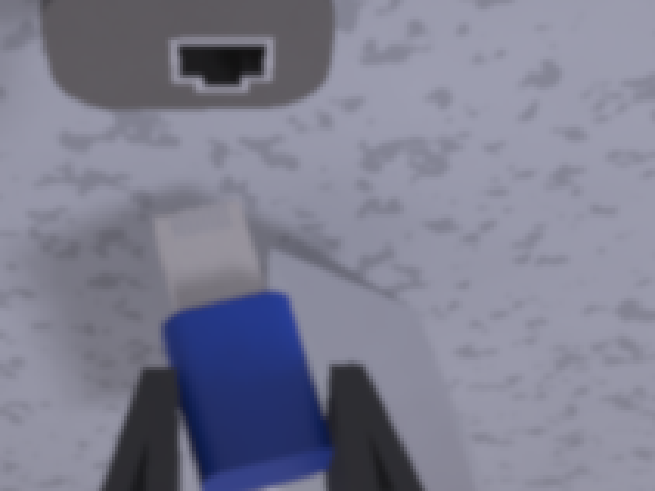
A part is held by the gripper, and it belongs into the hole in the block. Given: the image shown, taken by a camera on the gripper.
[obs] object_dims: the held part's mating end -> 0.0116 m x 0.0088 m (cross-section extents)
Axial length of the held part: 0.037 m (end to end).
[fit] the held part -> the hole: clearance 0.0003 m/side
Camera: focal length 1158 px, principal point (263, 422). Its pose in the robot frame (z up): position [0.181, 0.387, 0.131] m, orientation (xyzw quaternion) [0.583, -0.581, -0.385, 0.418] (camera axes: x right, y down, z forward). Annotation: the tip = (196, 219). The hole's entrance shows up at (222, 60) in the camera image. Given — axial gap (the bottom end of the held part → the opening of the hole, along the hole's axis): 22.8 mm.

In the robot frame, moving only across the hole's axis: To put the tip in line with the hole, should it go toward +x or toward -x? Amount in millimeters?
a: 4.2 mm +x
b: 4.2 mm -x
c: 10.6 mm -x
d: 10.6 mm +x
a
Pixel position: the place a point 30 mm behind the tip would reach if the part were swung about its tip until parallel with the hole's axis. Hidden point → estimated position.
(200, 427)
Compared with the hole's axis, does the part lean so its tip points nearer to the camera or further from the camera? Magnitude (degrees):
Nearer, 1 deg
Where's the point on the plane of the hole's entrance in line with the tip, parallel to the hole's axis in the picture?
(194, 80)
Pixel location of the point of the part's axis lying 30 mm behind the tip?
(253, 422)
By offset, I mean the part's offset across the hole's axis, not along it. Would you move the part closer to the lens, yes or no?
Yes
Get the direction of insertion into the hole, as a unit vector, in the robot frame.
[0.00, 0.00, -1.00]
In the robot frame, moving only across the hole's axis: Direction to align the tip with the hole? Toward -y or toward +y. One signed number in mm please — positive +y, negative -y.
-4.0
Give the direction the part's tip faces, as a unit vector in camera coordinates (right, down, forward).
[-0.26, -0.91, 0.32]
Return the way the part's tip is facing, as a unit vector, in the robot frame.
[0.02, 0.22, -0.97]
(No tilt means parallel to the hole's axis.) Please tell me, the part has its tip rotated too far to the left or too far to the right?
Too far to the left.
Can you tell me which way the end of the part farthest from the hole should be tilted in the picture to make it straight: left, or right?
Left
